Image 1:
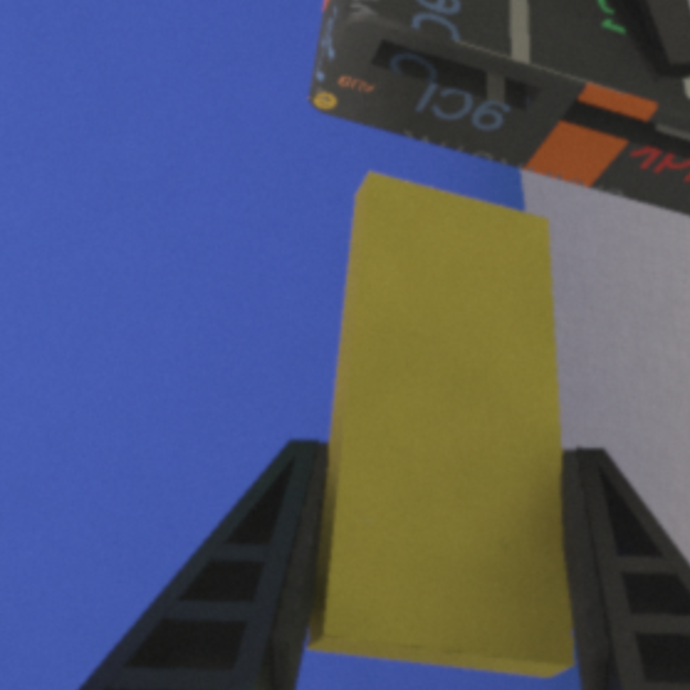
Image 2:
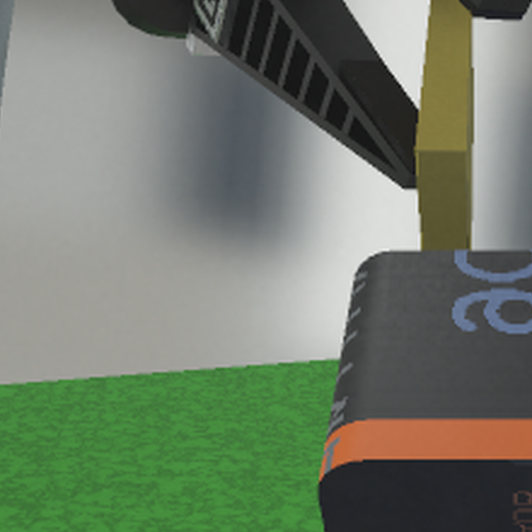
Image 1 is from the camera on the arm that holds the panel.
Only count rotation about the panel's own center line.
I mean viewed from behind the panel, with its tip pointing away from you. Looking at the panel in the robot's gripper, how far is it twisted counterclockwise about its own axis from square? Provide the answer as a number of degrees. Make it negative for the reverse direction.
-21

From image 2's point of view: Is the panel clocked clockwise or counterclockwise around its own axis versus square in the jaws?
Counterclockwise

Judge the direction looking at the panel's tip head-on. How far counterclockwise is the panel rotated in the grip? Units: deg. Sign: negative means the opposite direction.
21

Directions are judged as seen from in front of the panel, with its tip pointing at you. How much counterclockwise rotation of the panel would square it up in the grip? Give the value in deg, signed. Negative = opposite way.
-21
